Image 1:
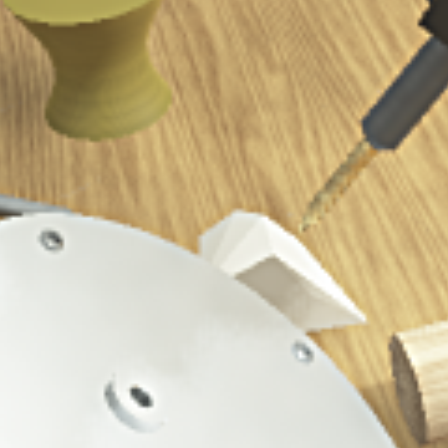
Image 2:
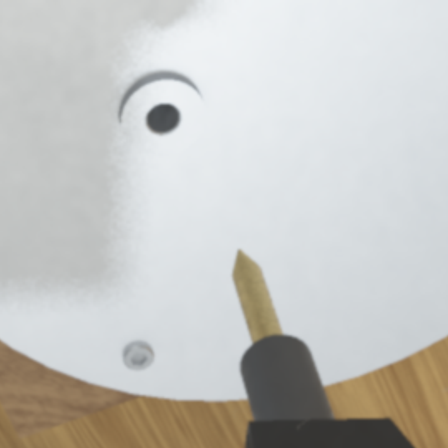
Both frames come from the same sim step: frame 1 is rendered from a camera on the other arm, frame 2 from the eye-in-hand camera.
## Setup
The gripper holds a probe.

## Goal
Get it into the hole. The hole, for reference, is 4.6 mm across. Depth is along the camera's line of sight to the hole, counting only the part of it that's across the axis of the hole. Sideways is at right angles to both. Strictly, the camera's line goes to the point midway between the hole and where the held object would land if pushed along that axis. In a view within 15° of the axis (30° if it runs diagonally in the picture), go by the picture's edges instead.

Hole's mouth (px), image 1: (141, 396)
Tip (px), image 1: (298, 232)
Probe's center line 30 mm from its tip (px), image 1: (403, 104)
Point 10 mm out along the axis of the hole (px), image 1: (172, 358)
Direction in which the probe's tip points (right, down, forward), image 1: [-0.58, 0.75, 0.31]
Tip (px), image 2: (239, 250)
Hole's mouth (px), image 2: (163, 119)
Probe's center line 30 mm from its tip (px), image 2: (288, 401)
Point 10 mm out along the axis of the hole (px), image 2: (172, 151)
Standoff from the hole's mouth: 42.4 mm
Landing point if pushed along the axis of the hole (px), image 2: (189, 95)
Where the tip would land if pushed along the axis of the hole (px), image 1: (162, 396)
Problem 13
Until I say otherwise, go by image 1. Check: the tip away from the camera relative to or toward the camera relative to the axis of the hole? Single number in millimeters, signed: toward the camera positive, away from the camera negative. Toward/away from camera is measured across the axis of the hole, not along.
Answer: -4.0
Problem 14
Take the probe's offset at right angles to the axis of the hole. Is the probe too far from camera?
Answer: Yes
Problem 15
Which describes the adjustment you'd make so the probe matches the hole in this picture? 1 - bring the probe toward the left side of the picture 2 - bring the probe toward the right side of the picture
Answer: 1
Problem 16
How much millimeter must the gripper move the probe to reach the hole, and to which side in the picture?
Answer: 2.9 mm to the left
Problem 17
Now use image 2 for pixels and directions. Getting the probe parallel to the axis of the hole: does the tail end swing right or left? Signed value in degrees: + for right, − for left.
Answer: 0.0
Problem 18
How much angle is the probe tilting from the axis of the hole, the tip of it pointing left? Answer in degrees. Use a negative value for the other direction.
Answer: 0.0
